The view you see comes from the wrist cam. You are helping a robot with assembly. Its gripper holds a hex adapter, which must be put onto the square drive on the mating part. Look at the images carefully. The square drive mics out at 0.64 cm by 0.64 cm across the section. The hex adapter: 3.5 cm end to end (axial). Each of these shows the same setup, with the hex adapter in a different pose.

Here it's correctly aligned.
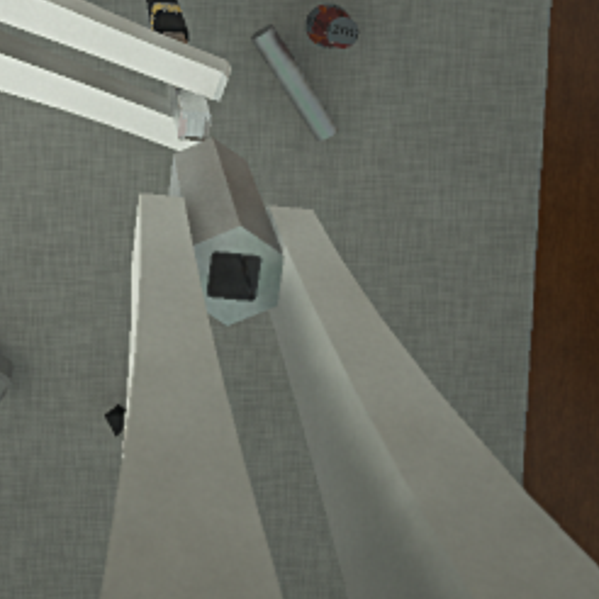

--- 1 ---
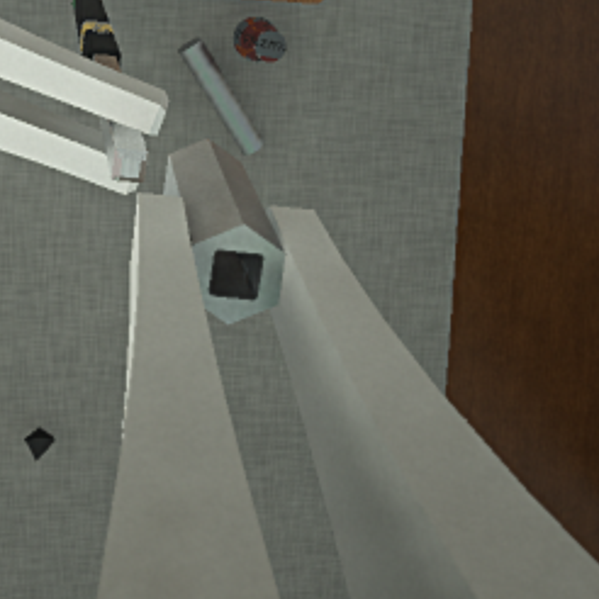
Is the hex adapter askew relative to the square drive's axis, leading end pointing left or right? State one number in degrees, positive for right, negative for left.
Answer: 2
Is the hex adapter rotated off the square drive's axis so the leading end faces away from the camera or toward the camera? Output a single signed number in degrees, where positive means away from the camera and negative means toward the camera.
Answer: 1
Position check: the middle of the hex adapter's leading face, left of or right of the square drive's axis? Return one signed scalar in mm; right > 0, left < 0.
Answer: 11.5
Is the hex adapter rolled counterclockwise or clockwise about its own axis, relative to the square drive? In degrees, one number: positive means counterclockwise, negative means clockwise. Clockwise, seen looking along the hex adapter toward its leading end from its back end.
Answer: 0
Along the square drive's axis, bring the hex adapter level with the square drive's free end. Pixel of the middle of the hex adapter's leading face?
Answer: [192, 157]
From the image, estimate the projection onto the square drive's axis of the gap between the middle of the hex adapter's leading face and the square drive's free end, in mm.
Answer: 9.9 mm

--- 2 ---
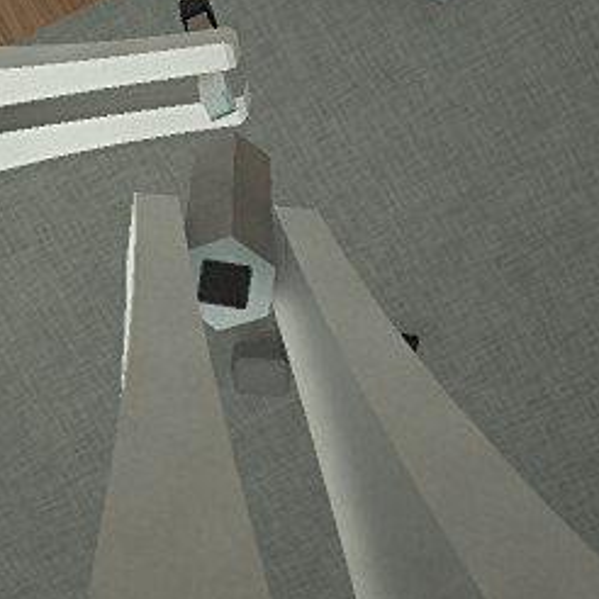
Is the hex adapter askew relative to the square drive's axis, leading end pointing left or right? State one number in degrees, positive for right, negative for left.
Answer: 7
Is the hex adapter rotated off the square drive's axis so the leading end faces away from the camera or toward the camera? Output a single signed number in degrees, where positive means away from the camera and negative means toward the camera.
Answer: -2
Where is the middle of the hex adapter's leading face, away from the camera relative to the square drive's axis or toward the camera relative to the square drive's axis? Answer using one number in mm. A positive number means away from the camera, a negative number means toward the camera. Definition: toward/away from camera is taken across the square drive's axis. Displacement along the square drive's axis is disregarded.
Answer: -1.1
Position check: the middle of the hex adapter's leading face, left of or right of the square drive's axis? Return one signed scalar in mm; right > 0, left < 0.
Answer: -0.8
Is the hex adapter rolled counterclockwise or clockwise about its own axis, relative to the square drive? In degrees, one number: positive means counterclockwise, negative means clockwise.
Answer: -31
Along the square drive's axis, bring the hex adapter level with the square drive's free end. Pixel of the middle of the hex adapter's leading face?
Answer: [214, 101]
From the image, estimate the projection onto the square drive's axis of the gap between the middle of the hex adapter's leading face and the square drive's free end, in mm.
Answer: 37.1 mm

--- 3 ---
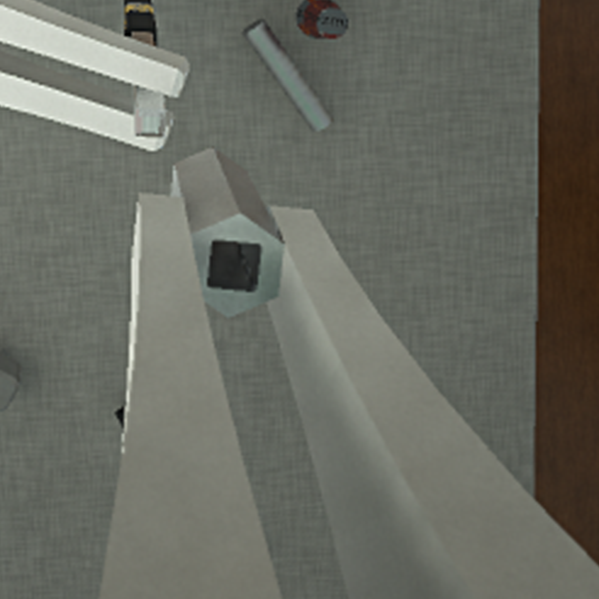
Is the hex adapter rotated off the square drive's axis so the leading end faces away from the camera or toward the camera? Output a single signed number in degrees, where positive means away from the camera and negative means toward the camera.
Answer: 6
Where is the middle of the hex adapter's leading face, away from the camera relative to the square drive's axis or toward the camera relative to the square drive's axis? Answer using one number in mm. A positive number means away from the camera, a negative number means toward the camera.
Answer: 2.7
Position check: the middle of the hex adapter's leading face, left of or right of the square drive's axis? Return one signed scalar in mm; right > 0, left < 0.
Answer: 8.6
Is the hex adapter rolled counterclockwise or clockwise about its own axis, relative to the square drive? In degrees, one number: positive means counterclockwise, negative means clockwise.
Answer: -3
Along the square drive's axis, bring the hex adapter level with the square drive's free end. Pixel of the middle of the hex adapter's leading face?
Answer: [193, 129]
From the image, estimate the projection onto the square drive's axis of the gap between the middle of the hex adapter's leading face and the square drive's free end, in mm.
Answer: 30.5 mm
